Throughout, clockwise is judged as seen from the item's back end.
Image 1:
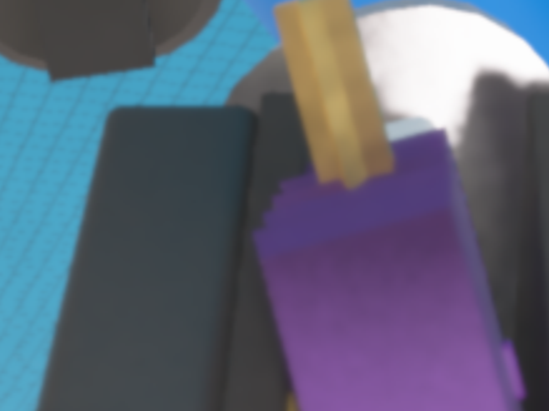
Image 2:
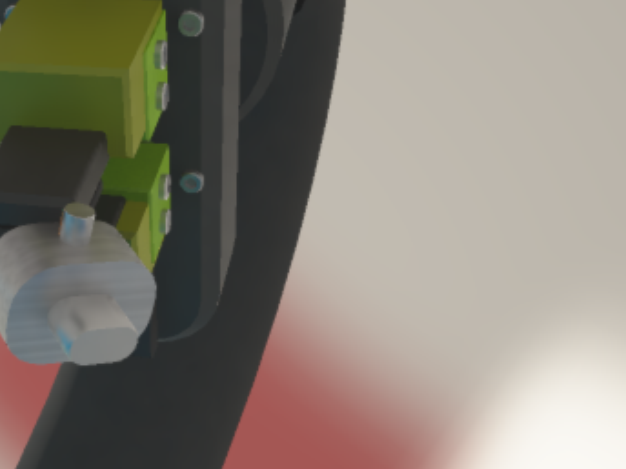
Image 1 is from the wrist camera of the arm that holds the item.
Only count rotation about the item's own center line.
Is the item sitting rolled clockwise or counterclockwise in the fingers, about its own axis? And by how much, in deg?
Counterclockwise, 15 degrees

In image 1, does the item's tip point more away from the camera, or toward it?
Away
